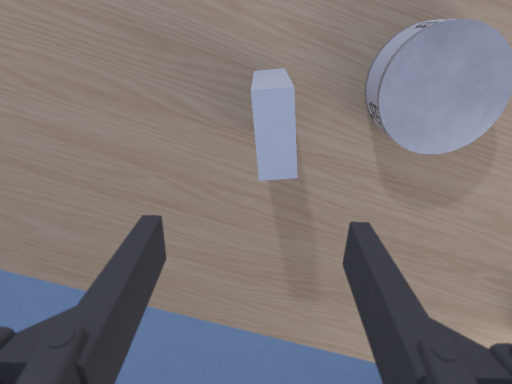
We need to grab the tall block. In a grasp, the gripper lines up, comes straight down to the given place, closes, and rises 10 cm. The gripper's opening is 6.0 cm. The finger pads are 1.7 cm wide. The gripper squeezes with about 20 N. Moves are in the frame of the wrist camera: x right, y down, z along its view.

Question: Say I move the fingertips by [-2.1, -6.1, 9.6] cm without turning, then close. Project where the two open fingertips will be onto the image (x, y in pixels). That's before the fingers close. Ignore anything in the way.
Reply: [172, 118] and [270, 121]

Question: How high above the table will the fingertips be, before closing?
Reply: 5.7 cm

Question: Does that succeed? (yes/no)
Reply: no

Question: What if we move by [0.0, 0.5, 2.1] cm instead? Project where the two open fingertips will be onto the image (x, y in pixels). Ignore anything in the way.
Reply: [177, 244] and [330, 249]

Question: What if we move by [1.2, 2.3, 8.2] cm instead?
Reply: [224, 257] and [328, 261]

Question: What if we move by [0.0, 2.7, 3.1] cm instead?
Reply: [184, 291] and [326, 295]

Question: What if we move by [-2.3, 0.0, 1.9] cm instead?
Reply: [119, 231] and [274, 236]

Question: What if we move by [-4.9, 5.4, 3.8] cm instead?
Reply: [77, 348] and [212, 352]

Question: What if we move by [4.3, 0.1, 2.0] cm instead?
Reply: [288, 234] and [442, 239]

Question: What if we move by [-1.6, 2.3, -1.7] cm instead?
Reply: [90, 328] and [305, 335]
